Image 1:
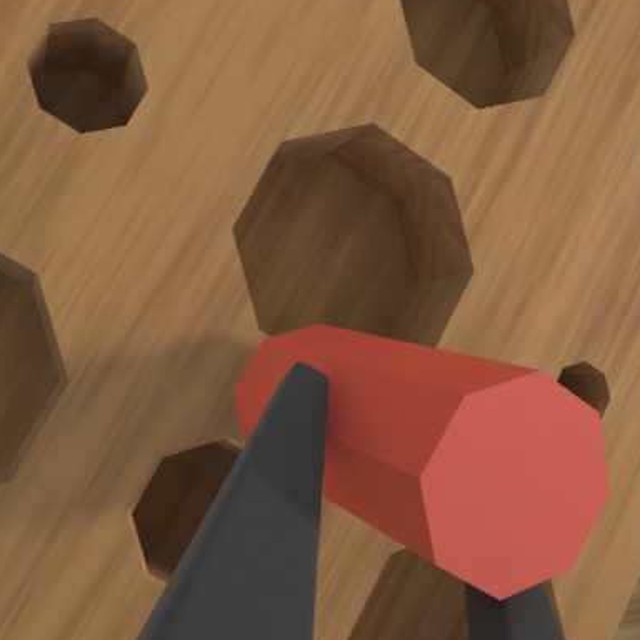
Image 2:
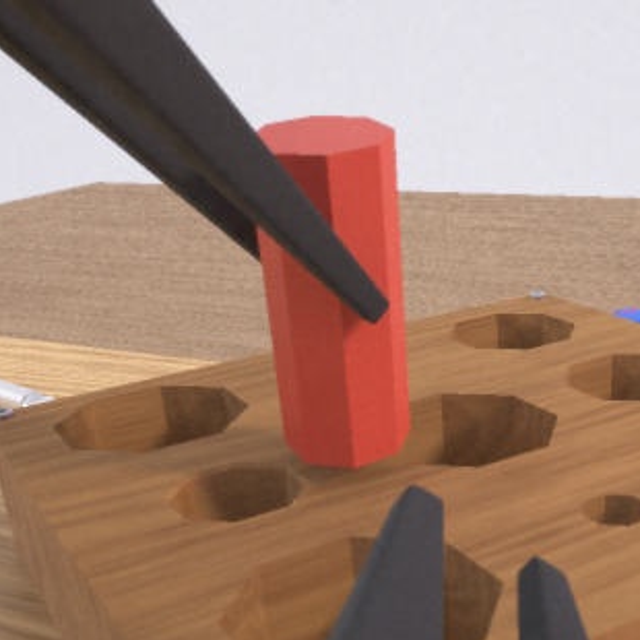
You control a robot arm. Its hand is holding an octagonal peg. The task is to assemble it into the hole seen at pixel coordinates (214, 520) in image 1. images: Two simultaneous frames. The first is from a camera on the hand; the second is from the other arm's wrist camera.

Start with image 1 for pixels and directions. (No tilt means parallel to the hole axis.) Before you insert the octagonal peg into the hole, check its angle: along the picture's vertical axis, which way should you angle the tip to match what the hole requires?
Down

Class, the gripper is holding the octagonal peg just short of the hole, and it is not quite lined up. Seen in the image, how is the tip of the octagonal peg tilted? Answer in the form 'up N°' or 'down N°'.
up 5°

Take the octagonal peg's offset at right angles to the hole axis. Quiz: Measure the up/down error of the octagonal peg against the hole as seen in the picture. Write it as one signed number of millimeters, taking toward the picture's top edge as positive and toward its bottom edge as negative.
+28.0 mm

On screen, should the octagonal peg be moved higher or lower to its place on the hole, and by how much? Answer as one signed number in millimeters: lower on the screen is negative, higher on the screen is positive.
-28.0 mm

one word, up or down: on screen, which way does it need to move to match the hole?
down

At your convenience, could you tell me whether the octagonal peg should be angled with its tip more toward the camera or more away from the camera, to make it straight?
Away

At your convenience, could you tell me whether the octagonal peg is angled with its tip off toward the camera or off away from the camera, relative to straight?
Toward

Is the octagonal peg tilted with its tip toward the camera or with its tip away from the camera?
It's tilted 8° with its tip toward the camera.

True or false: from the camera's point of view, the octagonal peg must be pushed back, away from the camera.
False
